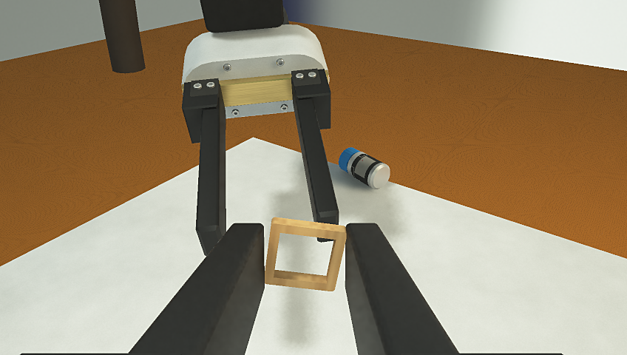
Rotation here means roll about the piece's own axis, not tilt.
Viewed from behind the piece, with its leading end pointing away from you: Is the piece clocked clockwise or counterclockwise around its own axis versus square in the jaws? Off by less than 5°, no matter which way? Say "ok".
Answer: clockwise

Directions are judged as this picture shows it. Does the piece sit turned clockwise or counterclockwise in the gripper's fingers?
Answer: clockwise

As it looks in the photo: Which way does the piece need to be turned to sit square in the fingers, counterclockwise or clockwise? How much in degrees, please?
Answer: counterclockwise, 9°

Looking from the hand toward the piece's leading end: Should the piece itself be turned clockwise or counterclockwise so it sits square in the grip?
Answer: counterclockwise
